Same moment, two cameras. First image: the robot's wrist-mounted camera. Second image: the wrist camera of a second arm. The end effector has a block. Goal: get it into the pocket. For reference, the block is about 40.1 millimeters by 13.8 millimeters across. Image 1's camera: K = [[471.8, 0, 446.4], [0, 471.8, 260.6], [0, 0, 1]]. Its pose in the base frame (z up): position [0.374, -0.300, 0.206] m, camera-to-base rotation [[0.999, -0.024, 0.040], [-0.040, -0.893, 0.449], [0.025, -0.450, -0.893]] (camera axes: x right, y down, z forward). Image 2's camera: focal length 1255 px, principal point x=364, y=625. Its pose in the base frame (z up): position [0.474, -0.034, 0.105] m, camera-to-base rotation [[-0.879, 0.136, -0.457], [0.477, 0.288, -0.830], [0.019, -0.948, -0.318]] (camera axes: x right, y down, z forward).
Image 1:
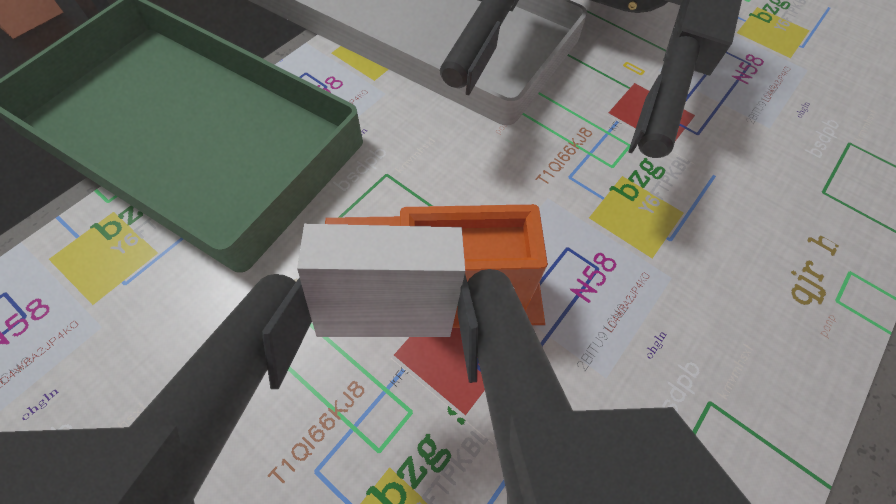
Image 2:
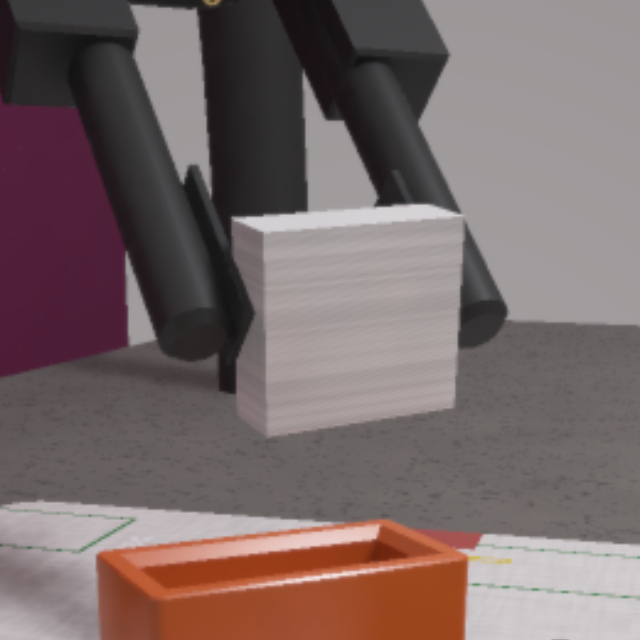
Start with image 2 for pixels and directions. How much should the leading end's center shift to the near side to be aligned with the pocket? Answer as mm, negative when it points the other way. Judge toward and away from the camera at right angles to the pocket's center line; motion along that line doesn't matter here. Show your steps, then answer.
Image 2: leading end at x=347, y=411, pocket at x=283, y=553
Image 1: leading end at x=384, y=316, pocket at x=472, y=236
Let g be the gap along the axis, d the offset away from image 2's camera, and s the offset to the right in image 2
s ≈ 10.9 mm
In image 2 it looks 27.5 mm out along the axis: 0.96 g + 0.26 d - 0.01 s = 27.5
In image 1 it looks -28.7 mm out along the axis: 0.5 g - 0.83 d + 0.23 s = -28.7
Solving: g = 16.0 mm, d = 47.2 mm
Answer: 47.2
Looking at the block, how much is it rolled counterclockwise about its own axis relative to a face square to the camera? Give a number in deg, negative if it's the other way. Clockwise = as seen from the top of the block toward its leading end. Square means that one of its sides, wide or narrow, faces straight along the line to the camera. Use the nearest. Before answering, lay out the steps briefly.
Across its leading end, its midline runs from x=251, y=425 to x=436, y=397
Square to the camera, that would run from x=243, y=409 to x=450, y=413
So it's rolled about 28° counterclockwise
Answer: 28
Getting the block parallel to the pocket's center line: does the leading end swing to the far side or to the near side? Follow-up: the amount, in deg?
Near side, 10°
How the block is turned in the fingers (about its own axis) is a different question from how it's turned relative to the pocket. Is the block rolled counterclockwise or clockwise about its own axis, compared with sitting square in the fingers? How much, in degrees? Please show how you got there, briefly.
Across its leading end, its midline runs from x=251, y=425 to x=436, y=397
Square in the fingers, that would run from x=251, y=425 to x=436, y=397
So it's rolled about 0°
Answer: 0°
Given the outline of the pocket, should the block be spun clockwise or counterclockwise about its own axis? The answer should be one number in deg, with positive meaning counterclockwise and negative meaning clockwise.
0
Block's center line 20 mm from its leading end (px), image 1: x=384, y=282
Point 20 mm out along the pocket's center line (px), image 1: x=476, y=207
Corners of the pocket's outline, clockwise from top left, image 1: x=414, y=217, x=526, y=215, x=532, y=255, x=414, y=257
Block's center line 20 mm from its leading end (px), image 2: x=348, y=307
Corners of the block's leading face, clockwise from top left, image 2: x=237, y=415, x=418, y=388, x=454, y=407, x=267, y=437
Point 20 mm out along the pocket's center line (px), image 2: x=283, y=430
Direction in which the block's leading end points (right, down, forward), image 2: [-0.02, 0.88, 0.47]
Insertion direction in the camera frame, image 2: [-0.02, 0.95, 0.32]
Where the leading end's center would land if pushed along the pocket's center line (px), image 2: x=346, y=491
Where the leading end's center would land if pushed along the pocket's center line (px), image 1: x=389, y=332
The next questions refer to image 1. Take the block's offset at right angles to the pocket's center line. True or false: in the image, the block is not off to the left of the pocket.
False
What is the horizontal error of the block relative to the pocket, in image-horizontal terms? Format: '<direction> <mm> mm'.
left 29.9 mm
